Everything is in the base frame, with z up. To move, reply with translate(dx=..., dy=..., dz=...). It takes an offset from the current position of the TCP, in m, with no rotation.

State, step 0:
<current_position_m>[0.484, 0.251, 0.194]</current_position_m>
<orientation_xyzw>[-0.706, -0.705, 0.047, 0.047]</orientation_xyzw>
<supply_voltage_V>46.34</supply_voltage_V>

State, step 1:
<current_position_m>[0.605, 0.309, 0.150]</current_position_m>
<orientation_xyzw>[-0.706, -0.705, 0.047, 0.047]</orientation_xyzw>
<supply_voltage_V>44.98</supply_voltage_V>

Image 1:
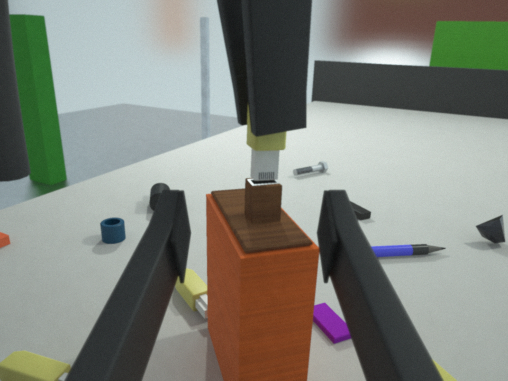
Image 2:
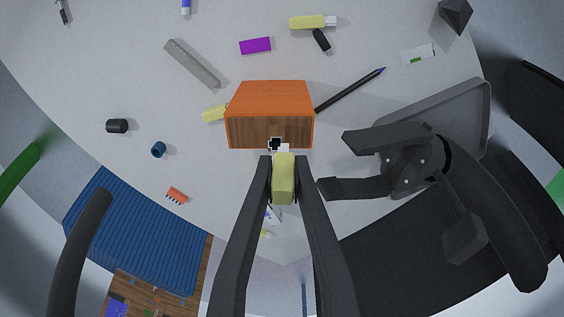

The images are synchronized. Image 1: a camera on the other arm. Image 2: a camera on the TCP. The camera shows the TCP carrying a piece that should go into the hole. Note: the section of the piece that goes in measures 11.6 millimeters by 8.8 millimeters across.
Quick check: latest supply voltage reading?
44.98 V
